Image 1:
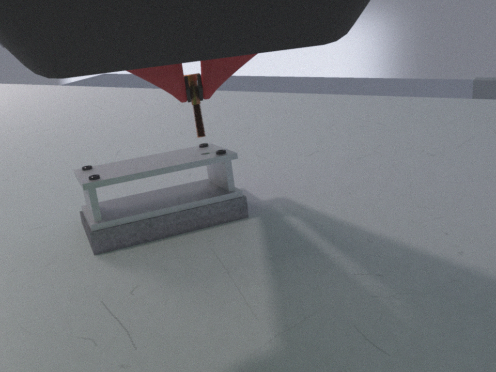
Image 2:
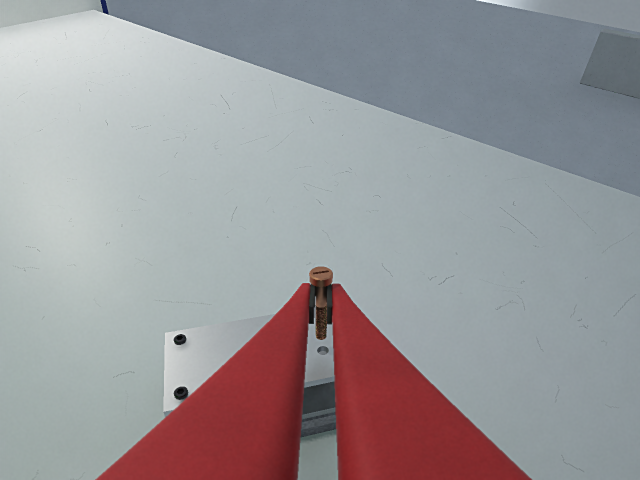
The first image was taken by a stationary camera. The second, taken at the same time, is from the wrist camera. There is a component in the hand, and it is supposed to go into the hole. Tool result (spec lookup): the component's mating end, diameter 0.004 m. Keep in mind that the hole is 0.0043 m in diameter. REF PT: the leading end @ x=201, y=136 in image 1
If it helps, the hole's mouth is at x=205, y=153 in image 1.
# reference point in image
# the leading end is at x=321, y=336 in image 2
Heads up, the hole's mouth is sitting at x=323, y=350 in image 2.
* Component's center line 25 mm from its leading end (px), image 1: x=192, y=79
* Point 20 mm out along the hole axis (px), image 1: x=199, y=109
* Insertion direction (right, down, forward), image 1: [0.13, 0.96, 0.25]
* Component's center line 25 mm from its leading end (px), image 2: x=321, y=278
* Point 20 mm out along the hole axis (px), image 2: x=323, y=308
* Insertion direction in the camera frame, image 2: [-0.01, 0.83, 0.55]
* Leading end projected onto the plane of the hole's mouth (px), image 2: x=320, y=352
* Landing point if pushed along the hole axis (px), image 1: x=204, y=154
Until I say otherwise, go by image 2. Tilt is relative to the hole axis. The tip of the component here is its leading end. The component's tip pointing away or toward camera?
toward
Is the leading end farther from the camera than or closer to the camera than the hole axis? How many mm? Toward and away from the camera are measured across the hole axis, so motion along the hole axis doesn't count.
Closer, 0.8 mm
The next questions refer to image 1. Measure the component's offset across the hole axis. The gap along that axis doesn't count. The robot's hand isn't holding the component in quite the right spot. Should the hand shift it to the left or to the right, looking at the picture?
It should shift it to the right.
